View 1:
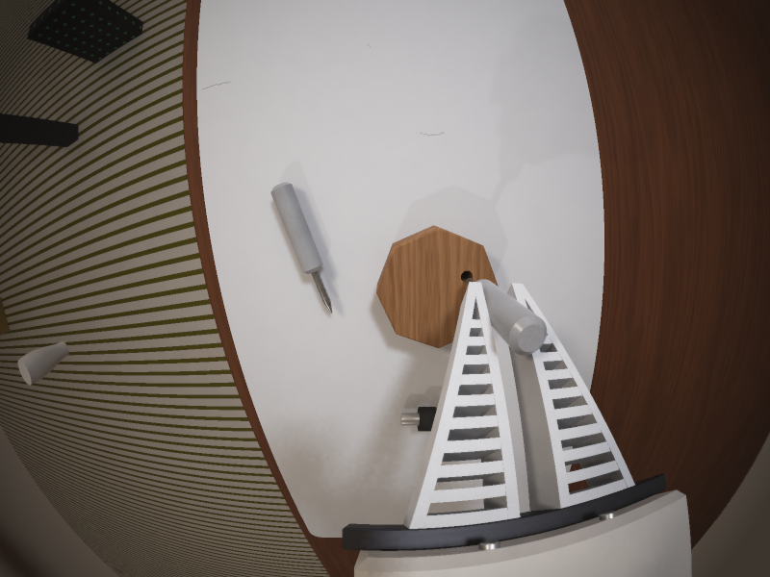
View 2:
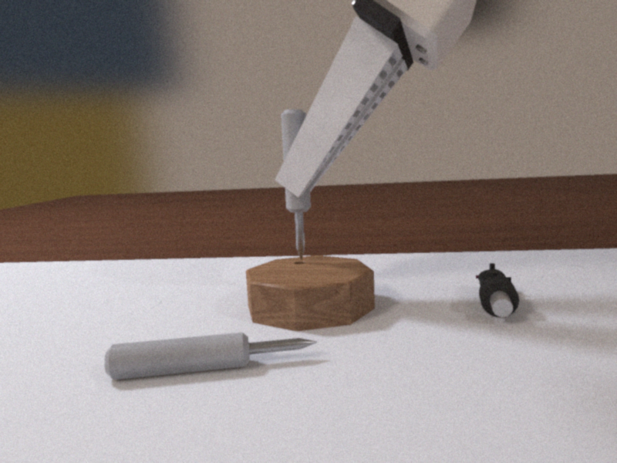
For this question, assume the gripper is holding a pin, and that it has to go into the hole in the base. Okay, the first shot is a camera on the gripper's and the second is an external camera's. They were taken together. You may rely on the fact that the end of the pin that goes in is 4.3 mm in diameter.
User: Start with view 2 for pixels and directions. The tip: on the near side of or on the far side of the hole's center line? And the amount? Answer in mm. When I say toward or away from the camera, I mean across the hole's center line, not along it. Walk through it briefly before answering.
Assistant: View 2: tip at (301, 259), hole at (300, 262)
View 1: tip at (466, 279), hole at (466, 277)
Let g be the gap along the axis, d the offset away from view 2's camera, and s the offset to the right in view 2
s ≈ 0.6 mm
In view 2 it looks 1.4 mm out along the axis: 0.97 g + 0.23 d = 1.4
In view 1 it looks 1.0 mm across the axis (down is positive): -0.8 d + 0.6 s = 1.0
Solving: g = 1.6 mm, d = -0.8 mm
Answer: 0.8 mm to the near side

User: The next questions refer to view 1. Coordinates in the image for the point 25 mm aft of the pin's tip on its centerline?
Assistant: (481, 292)

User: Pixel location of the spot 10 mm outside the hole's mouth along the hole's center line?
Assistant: (472, 281)

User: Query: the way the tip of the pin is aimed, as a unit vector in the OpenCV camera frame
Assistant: [-0.01, -0.25, 0.97]

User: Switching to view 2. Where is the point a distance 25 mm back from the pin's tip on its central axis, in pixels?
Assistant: (298, 211)

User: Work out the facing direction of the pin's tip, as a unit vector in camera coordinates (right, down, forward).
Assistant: [0.05, 0.98, 0.17]

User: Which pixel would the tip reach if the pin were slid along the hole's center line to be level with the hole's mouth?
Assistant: (301, 262)

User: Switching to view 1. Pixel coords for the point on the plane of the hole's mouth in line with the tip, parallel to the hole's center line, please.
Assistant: (465, 278)
